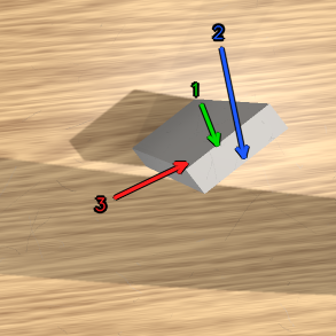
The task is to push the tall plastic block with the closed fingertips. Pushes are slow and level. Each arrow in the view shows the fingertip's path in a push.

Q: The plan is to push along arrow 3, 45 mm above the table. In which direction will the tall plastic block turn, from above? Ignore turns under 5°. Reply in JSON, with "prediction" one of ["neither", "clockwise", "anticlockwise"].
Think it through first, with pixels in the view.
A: The push goes from [115, 197] to [185, 163].
In the view, it goes mostly right.
The center of mass is at [199, 139]. Projected to the push's height, it's at [203, 140].
The push's line passes below the center of mass.
Pushing right, below the center of mass, turns it counterclockwise.
Answer: {"prediction": "anticlockwise"}
